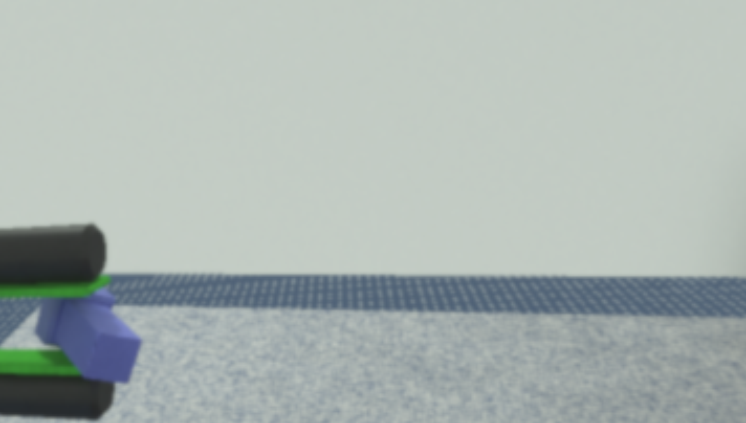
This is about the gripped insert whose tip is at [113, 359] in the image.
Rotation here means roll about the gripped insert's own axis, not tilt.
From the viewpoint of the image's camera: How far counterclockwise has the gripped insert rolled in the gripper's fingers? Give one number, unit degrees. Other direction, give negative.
-18
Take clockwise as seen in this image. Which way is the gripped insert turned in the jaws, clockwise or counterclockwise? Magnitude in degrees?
Clockwise, 18°
